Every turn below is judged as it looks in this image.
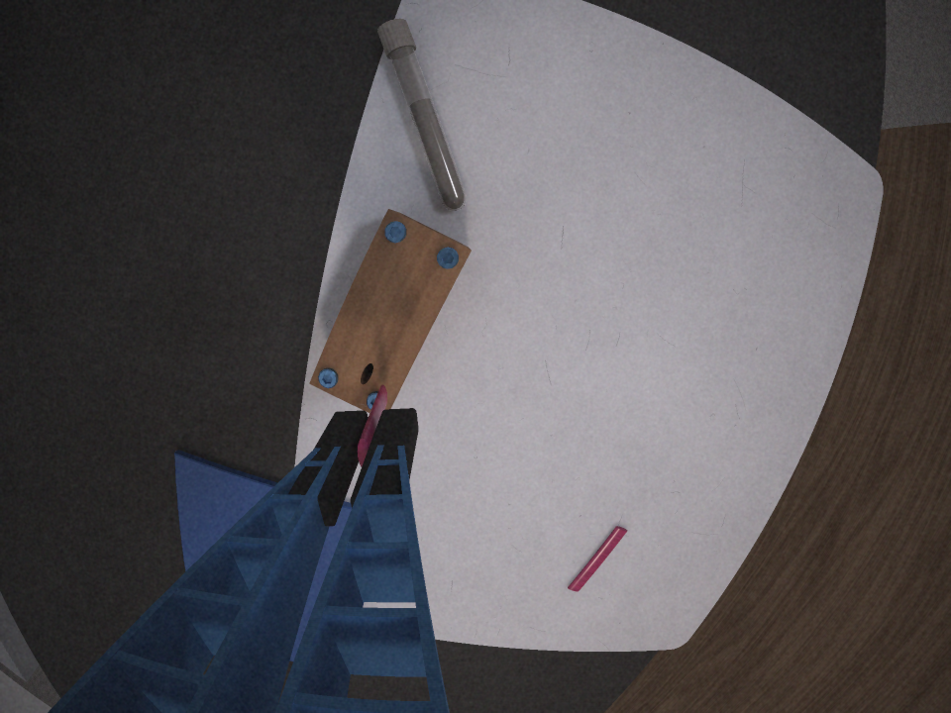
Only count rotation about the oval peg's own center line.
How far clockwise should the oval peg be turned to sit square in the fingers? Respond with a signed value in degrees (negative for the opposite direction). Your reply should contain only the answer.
-4
